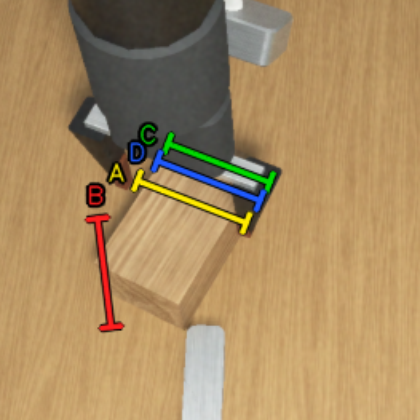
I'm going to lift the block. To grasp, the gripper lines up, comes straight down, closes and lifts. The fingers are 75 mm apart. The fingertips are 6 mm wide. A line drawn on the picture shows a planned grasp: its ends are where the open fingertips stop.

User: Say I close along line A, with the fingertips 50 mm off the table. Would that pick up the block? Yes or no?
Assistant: No
